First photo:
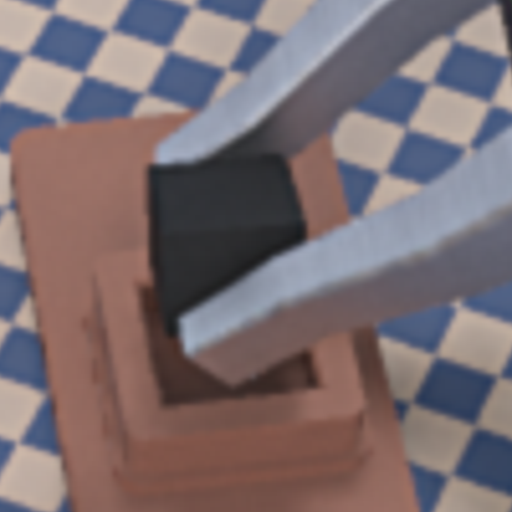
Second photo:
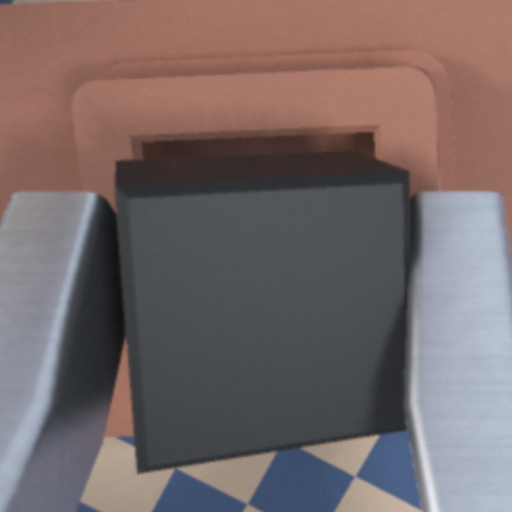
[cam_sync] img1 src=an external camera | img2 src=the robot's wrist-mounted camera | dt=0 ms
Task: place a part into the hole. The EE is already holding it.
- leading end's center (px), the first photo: (227, 299)
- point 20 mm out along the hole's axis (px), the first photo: (233, 260)
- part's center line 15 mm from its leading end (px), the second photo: (266, 301)

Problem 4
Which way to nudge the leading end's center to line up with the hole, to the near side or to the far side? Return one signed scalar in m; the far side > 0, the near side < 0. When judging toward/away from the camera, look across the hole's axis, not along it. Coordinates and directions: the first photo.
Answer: 0.0002

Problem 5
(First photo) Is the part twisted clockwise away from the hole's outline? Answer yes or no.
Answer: Yes

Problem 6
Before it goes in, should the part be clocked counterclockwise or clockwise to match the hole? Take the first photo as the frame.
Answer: counterclockwise
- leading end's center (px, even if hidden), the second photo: (246, 267)
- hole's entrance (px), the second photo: (266, 252)
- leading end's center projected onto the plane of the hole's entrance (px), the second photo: (265, 247)
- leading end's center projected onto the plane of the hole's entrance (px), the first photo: (225, 333)
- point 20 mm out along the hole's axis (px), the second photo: (222, 298)

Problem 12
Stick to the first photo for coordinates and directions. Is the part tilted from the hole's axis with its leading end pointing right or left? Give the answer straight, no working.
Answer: right

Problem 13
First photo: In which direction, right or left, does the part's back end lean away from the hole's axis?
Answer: left
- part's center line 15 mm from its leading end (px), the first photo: (225, 223)
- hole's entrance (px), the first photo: (228, 333)

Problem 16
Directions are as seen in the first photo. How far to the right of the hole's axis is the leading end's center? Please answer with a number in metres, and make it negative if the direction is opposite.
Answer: -0.0006

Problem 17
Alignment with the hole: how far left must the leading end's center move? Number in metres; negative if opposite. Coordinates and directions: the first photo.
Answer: -0.0006
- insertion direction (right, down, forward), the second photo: [0.00, -0.20, 0.98]
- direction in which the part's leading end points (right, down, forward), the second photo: [-0.36, -0.18, 0.92]

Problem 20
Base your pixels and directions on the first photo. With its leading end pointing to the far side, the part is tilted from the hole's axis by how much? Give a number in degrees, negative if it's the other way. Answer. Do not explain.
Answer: -21

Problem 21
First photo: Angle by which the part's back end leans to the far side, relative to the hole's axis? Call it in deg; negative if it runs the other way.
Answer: 21

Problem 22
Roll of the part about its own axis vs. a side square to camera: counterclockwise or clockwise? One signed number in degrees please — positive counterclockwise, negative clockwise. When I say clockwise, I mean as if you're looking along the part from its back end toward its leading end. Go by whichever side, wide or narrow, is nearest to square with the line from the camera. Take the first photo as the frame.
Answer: 7

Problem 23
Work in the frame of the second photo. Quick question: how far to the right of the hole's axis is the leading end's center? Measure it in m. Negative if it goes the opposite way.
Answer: -0.0001

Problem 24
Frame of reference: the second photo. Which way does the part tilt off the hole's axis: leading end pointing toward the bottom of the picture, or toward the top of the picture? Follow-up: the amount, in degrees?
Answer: 1 deg down
